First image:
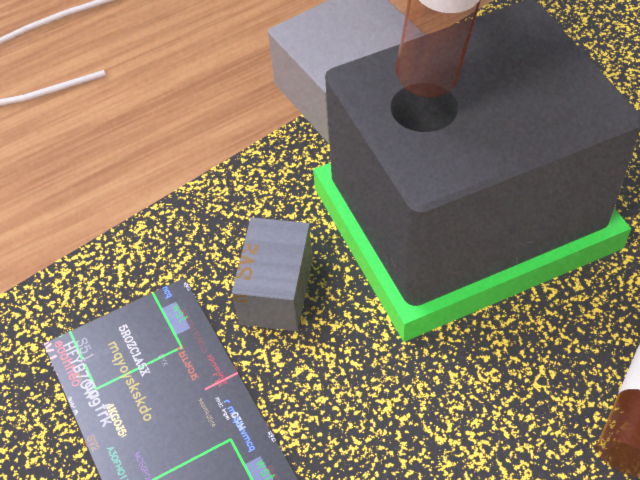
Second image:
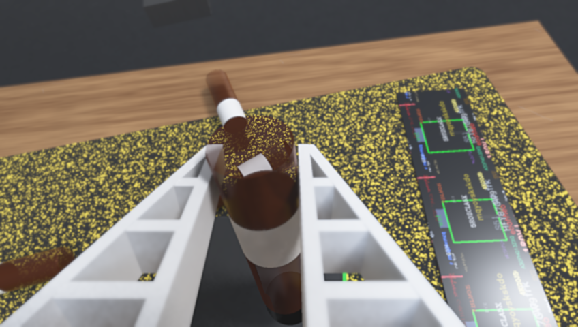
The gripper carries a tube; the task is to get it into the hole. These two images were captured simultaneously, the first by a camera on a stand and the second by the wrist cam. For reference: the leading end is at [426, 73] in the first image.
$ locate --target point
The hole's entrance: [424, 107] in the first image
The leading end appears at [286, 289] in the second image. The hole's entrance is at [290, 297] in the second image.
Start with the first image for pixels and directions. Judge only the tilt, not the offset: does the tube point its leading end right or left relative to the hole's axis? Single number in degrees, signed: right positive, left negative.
-6
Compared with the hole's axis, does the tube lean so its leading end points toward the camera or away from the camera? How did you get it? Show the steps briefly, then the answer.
If it were straight, the tube would be seen about 46° from end-on
It's seen about 38° from end-on
Its top leans 46 - 38 = 8° toward the camera, so its leading end points away from the camera
Answer: Away
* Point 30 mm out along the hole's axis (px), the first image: [428, 32]
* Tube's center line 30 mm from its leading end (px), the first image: [442, 4]
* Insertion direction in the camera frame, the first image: [0.05, 0.59, 0.81]
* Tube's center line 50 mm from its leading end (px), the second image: [267, 213]
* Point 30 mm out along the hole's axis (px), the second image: [281, 280]
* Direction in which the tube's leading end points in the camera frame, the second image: [0.09, 0.67, 0.73]
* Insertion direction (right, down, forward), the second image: [0.10, 0.53, 0.85]
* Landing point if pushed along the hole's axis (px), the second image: [289, 296]
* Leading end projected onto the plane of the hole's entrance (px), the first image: [424, 107]
